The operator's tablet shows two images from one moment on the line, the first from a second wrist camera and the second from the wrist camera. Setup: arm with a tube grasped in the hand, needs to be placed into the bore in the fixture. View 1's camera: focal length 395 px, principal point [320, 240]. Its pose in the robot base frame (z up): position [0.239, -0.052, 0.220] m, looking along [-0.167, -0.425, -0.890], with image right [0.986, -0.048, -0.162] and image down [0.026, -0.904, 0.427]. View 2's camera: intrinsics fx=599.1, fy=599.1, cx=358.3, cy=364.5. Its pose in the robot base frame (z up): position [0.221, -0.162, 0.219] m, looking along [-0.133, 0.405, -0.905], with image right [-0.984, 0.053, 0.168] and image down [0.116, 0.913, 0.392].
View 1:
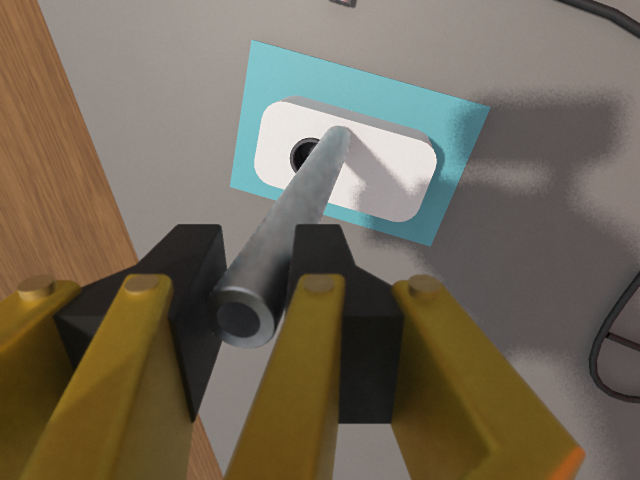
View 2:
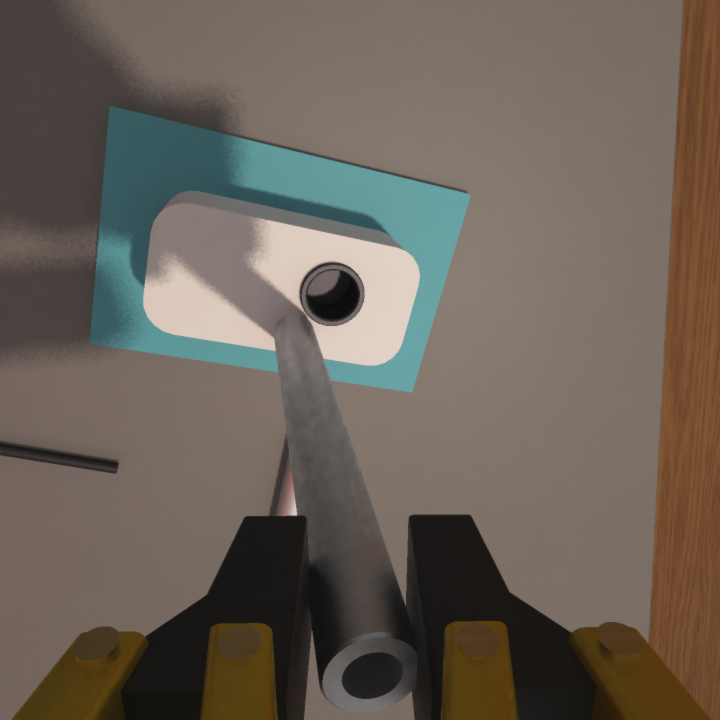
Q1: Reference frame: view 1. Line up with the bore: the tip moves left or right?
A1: left

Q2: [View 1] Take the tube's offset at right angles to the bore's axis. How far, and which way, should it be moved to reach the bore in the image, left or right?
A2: 14 mm left

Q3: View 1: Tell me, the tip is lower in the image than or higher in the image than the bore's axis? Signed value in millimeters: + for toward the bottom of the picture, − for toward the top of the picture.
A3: -12

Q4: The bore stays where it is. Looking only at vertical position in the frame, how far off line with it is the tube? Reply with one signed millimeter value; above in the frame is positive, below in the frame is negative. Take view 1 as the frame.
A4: +12 mm

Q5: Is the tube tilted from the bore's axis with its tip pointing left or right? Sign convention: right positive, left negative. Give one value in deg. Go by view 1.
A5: 0

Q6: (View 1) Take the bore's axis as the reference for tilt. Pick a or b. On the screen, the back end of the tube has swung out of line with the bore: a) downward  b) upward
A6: a

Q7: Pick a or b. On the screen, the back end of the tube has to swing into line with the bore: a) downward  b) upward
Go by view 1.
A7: b
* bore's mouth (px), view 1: [310, 160]
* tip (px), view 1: [337, 139]
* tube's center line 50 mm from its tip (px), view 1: [320, 170]
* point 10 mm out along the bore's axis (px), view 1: [306, 165]
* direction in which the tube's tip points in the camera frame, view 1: [0.17, -0.45, 0.88]
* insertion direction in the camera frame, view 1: [0.16, -0.43, 0.89]
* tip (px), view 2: [294, 333]
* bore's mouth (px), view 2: [333, 295]
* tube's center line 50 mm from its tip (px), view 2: [307, 392]
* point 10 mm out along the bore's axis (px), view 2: [336, 304]
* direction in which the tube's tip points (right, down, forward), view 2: [-0.17, -0.36, 0.92]
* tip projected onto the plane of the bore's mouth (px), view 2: [293, 329]
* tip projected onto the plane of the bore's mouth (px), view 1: [338, 138]

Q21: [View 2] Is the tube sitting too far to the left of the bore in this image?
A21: Yes

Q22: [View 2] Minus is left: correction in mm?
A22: 17 mm
